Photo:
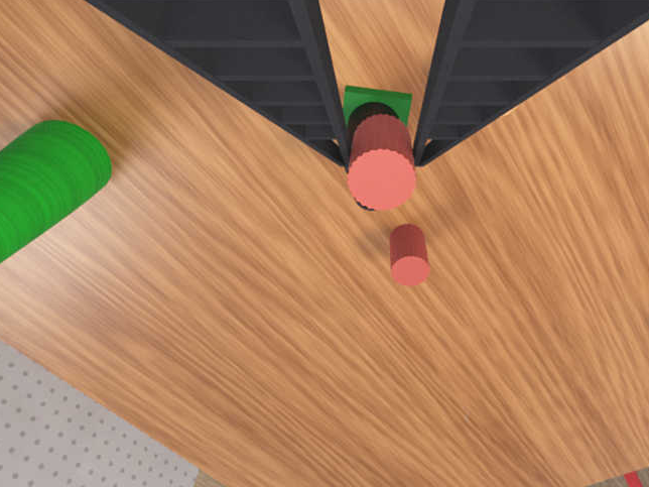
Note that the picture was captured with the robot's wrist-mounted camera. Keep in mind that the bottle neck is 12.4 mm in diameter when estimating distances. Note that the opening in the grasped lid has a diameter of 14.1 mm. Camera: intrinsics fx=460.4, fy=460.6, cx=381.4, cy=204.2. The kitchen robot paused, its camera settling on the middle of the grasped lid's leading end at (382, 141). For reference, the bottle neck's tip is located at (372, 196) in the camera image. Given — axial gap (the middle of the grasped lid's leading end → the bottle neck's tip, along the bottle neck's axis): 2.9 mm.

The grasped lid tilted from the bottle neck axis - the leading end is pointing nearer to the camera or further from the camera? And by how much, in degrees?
7° further
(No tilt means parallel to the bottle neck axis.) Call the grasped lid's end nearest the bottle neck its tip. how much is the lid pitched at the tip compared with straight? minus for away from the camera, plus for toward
-7°
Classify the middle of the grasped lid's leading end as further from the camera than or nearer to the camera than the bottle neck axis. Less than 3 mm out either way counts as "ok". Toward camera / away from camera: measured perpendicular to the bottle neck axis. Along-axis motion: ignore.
nearer
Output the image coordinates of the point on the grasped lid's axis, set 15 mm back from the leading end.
(381, 162)
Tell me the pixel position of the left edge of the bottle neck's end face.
(354, 196)
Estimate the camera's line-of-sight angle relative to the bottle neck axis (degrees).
36
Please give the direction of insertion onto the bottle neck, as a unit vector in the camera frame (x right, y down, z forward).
[0.00, -0.60, 0.80]
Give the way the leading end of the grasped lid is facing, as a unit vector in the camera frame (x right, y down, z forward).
[0.00, -0.50, 0.86]
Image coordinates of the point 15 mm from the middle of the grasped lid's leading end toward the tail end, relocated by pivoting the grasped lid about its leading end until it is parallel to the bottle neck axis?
(382, 168)
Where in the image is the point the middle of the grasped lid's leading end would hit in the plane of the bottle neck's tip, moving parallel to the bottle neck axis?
(382, 137)
